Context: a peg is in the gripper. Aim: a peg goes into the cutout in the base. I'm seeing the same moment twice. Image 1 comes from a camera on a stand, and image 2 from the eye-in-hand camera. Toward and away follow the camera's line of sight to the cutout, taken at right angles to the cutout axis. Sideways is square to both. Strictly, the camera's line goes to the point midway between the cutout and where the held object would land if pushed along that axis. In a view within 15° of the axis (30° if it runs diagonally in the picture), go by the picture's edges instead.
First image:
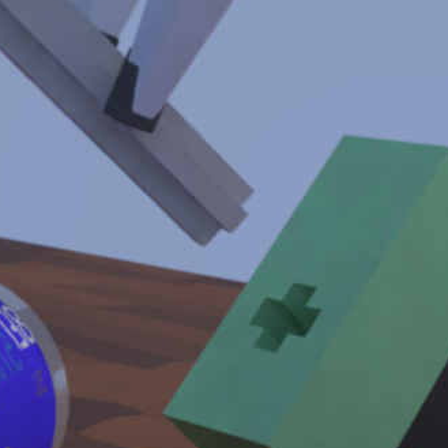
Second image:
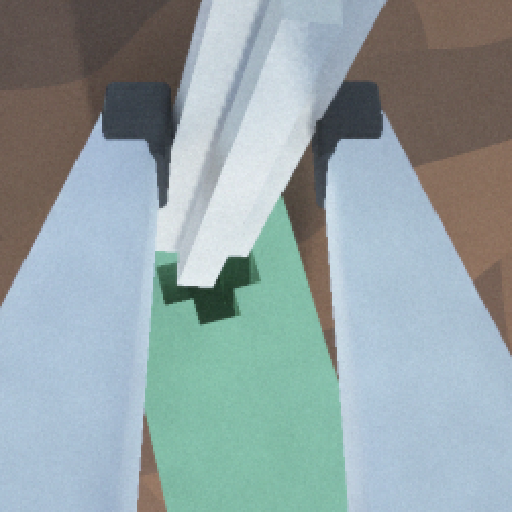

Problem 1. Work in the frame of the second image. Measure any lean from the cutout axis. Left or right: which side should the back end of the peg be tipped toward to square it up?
Left
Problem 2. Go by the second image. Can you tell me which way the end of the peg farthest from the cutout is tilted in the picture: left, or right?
Right
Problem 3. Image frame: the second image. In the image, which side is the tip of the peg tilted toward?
Left
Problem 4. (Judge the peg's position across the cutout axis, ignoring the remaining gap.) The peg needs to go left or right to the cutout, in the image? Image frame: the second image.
Right
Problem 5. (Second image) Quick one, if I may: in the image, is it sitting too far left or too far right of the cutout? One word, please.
left
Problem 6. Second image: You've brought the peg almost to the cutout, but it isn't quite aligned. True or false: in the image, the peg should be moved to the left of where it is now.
False
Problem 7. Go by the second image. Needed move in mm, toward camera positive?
-5 mm
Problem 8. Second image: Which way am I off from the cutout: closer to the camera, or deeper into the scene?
Closer to the camera.
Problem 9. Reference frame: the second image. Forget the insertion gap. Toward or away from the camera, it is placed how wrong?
Too much toward the camera
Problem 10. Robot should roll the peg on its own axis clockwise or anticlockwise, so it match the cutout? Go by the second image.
anticlockwise
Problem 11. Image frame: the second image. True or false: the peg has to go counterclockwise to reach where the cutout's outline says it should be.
True.
